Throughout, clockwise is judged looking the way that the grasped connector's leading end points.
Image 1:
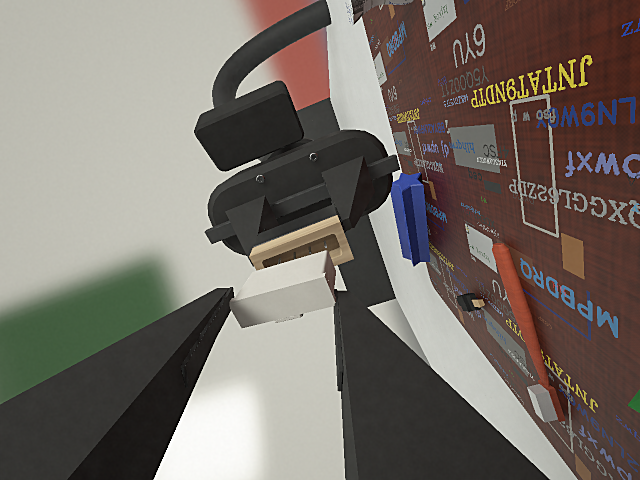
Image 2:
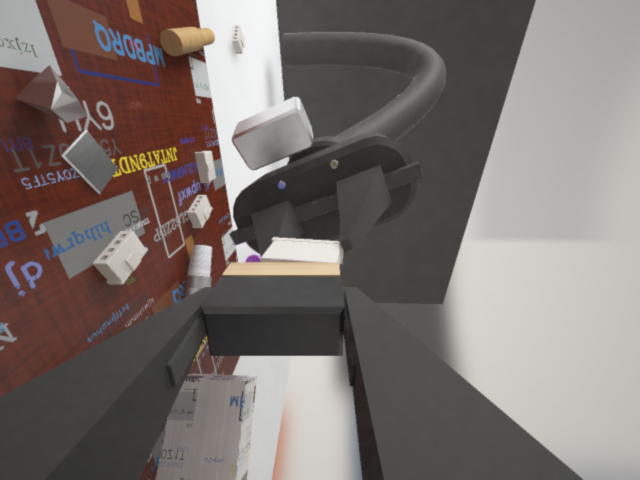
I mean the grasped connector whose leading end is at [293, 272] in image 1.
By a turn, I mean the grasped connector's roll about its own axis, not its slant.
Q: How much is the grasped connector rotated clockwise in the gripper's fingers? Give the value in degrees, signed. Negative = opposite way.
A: -21.3
